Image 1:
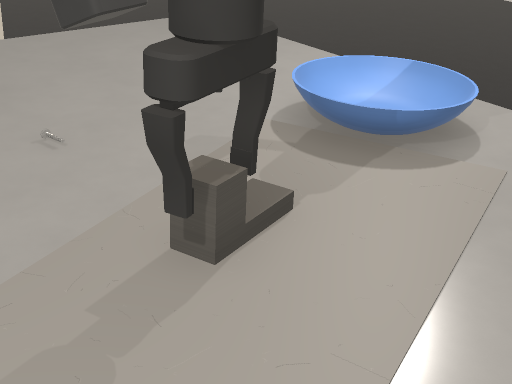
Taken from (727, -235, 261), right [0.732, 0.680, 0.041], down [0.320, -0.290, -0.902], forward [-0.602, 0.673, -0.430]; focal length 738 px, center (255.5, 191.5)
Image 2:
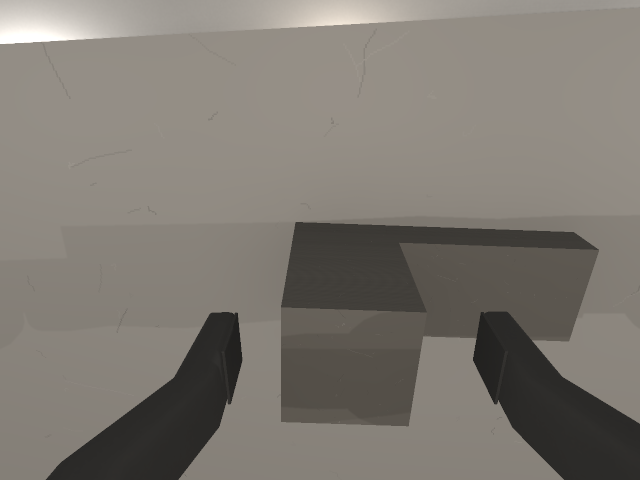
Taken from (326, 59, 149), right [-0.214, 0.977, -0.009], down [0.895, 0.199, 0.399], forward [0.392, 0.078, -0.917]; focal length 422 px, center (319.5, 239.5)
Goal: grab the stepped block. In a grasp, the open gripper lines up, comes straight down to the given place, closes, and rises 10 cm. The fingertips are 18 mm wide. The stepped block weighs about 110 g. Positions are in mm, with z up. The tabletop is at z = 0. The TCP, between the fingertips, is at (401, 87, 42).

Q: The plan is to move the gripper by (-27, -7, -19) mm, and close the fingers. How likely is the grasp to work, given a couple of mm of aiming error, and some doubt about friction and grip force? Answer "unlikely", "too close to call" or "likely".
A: too close to call

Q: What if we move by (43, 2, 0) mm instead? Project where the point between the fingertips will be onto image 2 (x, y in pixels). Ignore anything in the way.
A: (332, 437)

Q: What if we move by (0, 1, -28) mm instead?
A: (353, 290)

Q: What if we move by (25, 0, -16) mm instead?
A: (337, 365)

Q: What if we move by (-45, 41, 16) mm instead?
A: (578, 256)

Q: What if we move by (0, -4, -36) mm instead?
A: (340, 276)
